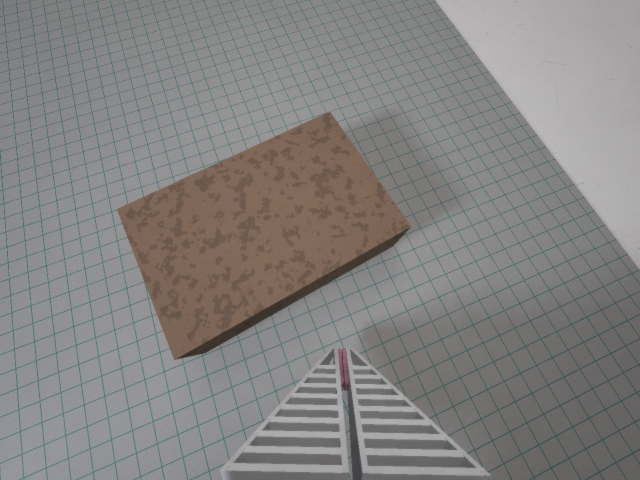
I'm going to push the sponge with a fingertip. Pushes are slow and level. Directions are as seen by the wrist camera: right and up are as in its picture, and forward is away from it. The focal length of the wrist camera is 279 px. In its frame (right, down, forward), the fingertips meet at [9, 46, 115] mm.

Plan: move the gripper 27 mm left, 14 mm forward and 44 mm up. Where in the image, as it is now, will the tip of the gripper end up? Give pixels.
[279, 245]

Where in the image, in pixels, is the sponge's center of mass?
[269, 229]

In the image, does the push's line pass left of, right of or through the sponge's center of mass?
Through it

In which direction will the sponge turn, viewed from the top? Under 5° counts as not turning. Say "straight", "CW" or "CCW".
straight
